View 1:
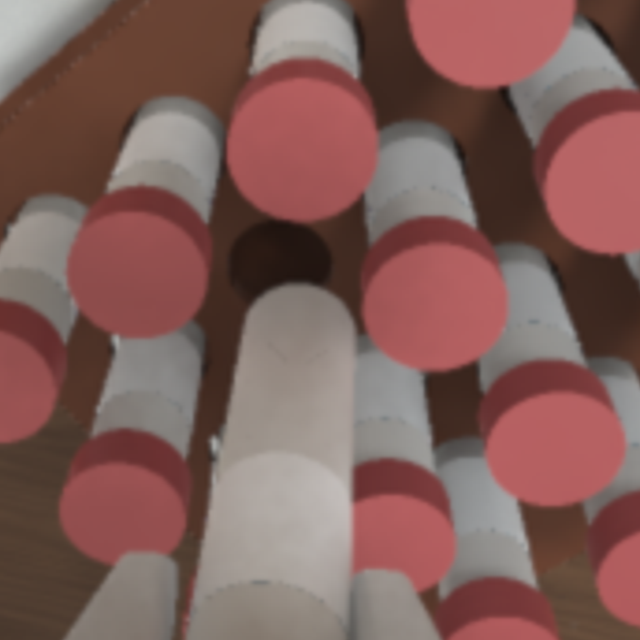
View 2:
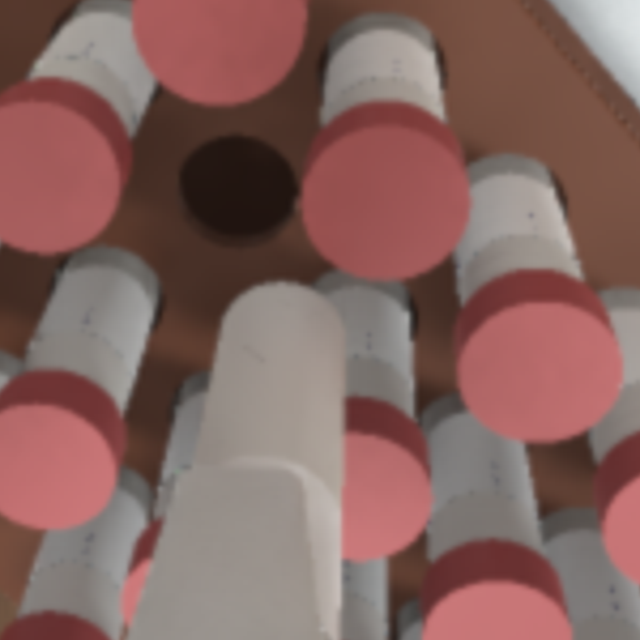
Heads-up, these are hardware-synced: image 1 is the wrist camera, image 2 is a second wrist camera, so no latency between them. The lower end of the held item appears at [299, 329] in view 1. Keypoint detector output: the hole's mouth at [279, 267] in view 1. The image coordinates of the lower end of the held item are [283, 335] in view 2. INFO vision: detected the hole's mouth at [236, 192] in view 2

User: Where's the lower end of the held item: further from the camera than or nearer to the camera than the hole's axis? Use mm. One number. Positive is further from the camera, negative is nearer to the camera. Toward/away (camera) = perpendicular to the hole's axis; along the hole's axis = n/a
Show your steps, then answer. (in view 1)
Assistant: View 1: tip at [299, 329], hole at [279, 267]
View 2: tip at [283, 335], hole at [236, 192]
Let g be the gap along the axis, d the offset away from view 1's camera, and s the offset to the right in view 1
s ≈ 2.9 mm
In view 1 it looks 7.0 mm out along the axis: 0.44 g + 0.9 d - 0.02 s = 7.0
In view 2 it looks 7.8 mm across the axis (right is positive): -0.98 d + 0.22 s = 7.8
Solving: g = 31.0 mm, d = -7.3 mm
Final answer: -7.3
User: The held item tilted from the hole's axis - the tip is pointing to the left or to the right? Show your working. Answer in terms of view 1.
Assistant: Tip at [299, 329]
30 mm back along its center line: [284, 481]
If it were straight, that would be at [295, 482]
The difference has a component of 11.0 px to the left
At about 10.65 px/mm, that's 11.0 / 10.65 = 1.0 mm
Its rear end leans asin(1.0 / 30) = 2° that way, so its tip points to the right
Final answer: right
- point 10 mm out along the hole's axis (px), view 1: [277, 300]
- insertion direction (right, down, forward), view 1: [0.09, -0.46, 0.89]
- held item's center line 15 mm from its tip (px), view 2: [275, 406]
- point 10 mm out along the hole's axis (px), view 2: [229, 225]
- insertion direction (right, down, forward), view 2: [0.13, -0.42, 0.90]
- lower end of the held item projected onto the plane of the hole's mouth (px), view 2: [297, 215]
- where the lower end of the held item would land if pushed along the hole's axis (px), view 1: [303, 221]
